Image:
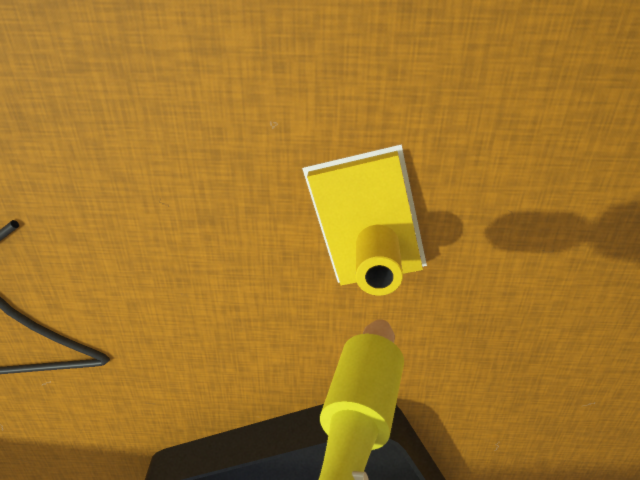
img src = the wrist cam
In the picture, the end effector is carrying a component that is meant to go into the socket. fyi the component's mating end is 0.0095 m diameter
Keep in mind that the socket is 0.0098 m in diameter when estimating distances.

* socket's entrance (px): (379, 277)
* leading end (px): (381, 326)
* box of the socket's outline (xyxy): [365, 265, 393, 288]
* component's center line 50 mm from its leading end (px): (342, 469)
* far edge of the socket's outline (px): (379, 288)
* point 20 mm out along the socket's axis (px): (381, 313)
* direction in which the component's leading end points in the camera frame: [0.27, -0.53, 0.81]
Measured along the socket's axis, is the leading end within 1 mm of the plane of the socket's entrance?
no
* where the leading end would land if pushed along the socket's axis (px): (379, 283)
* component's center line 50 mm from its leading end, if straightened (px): (389, 469)
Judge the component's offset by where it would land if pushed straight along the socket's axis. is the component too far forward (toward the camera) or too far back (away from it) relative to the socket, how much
too far back, 2.5 mm
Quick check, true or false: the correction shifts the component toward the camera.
True
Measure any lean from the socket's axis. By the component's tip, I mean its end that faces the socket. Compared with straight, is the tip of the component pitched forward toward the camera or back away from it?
The tip is pitched forward toward the camera.
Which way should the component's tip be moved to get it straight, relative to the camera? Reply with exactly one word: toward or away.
away
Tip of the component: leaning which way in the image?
Right
